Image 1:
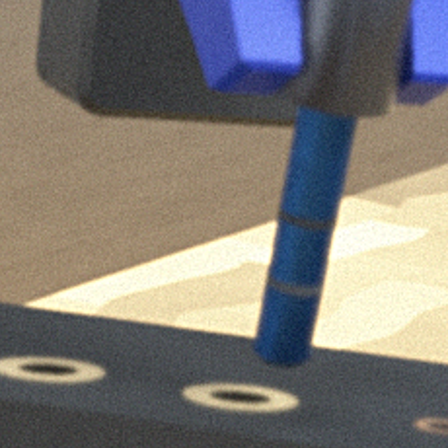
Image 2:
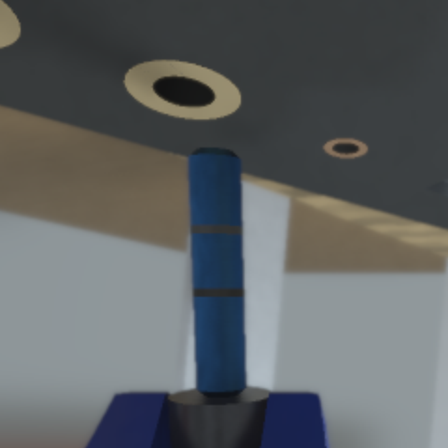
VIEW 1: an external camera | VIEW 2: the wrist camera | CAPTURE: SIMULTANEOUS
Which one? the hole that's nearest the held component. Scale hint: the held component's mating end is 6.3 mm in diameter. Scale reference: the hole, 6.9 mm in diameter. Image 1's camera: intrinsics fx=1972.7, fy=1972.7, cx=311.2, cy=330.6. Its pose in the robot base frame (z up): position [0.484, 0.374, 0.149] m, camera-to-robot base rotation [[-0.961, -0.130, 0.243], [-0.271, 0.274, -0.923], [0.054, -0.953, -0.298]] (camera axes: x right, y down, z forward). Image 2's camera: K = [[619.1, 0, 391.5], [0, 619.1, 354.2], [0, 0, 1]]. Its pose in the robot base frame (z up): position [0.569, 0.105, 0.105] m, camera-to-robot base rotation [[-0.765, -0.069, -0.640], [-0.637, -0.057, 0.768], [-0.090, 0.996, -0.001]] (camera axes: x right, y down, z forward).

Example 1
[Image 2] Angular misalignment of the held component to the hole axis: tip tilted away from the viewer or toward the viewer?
toward

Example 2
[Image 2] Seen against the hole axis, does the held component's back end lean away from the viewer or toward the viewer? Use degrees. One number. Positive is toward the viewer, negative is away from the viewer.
-13

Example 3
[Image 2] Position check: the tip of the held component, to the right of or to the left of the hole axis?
right

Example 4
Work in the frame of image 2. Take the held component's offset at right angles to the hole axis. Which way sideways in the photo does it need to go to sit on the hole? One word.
left

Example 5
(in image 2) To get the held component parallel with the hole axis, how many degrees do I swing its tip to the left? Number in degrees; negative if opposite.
-4

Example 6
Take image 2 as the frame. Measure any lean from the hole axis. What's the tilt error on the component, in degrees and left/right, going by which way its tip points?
4° left

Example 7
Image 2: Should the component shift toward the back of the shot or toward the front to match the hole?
Toward the front

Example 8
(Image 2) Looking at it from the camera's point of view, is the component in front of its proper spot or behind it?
behind
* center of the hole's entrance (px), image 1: [240, 397]
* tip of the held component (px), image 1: [279, 359]
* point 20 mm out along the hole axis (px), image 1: [256, 218]
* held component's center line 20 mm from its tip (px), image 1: [313, 187]
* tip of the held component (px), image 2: [214, 150]
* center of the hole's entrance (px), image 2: [184, 92]
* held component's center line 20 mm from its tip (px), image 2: [219, 316]
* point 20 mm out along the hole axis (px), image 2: [178, 261]
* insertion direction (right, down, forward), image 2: [0.00, -0.99, 0.11]
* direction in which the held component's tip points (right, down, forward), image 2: [0.01, -0.99, -0.13]
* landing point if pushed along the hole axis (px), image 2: [215, 110]
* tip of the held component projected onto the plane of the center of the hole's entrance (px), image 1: [275, 405]
